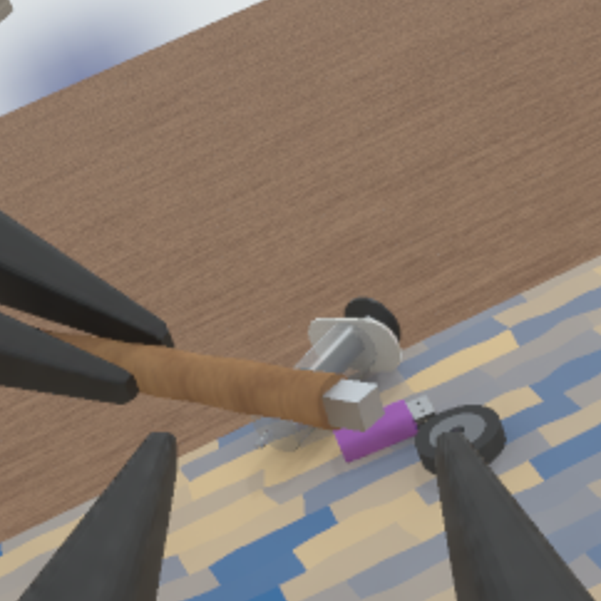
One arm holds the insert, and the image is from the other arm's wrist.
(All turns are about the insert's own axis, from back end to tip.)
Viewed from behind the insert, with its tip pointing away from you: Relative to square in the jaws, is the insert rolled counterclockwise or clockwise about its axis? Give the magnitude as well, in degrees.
14.7 degrees counterclockwise
